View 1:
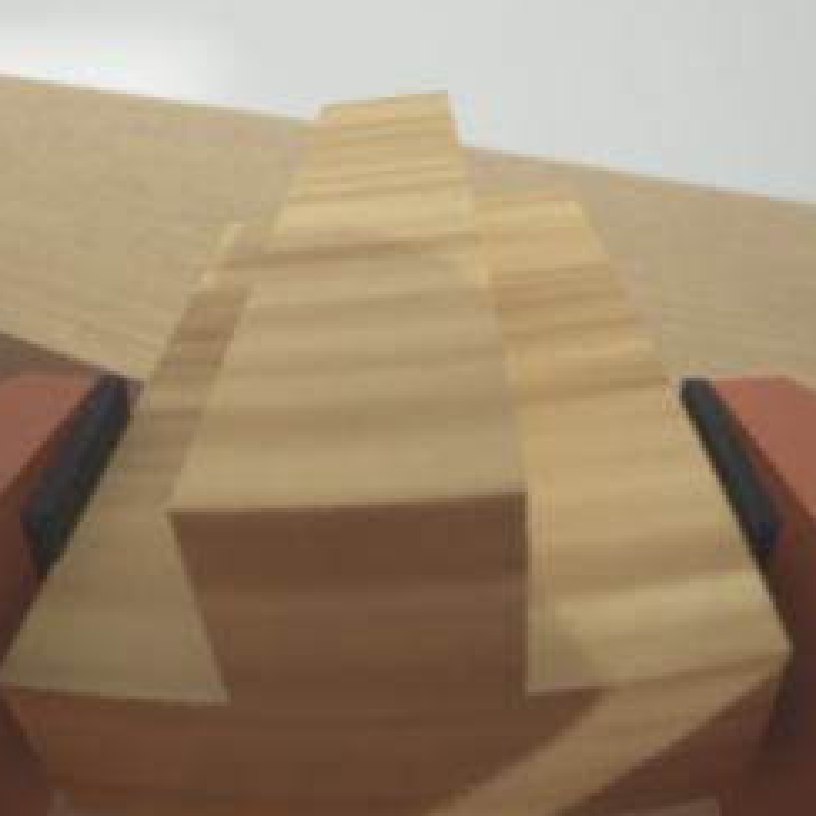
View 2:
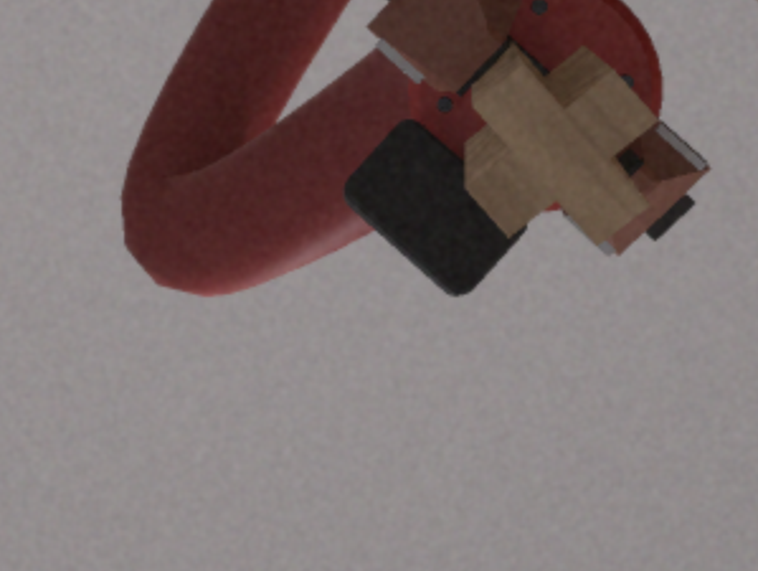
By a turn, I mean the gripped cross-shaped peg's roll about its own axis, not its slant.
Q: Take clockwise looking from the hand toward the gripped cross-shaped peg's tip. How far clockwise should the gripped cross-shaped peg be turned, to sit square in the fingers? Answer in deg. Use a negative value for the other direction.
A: +6

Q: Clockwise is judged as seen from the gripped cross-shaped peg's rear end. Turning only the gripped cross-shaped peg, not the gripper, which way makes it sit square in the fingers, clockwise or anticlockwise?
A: Clockwise

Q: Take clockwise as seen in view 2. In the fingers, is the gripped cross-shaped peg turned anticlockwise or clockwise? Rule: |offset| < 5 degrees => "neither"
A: Clockwise
